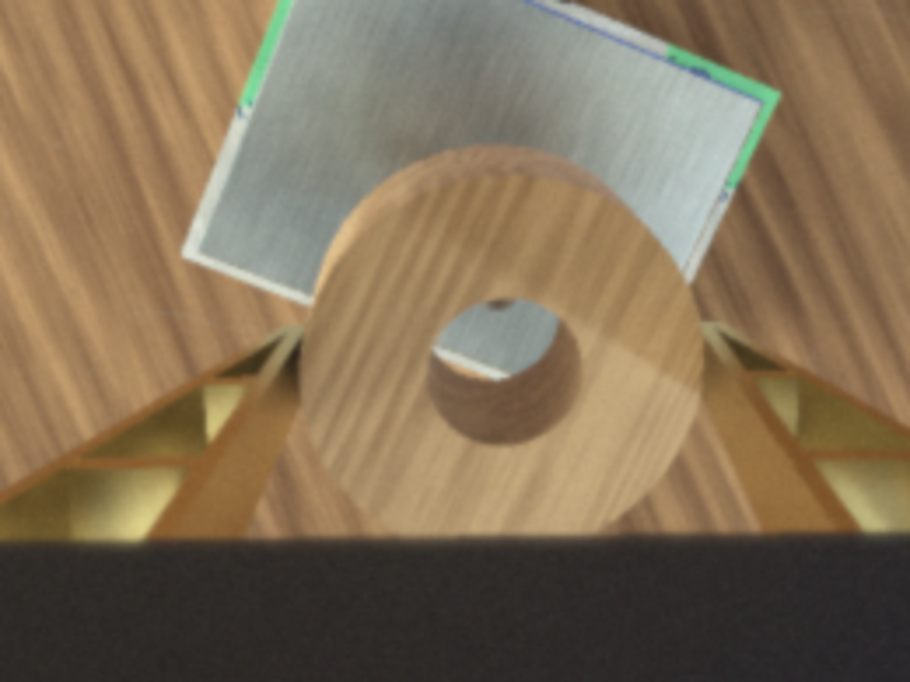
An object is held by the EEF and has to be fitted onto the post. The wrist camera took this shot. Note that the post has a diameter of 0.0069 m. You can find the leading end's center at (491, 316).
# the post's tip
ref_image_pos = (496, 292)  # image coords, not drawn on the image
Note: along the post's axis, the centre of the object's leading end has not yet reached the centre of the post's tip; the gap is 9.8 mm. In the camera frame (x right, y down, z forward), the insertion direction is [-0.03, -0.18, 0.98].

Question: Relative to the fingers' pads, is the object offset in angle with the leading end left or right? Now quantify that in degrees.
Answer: 5° left

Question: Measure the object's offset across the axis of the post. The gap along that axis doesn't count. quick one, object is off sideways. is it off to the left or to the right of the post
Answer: to the left

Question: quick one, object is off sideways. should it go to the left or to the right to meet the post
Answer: to the right

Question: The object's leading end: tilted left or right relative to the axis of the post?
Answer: left

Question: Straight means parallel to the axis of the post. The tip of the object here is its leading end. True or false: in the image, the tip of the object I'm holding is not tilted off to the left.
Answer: False
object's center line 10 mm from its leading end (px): (498, 343)
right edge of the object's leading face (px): (663, 300)
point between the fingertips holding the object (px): (501, 351)
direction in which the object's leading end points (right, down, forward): [-0.09, -0.19, 0.98]
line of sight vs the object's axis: 21°
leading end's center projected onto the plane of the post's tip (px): (490, 293)
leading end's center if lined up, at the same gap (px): (497, 315)
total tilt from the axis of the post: 4°
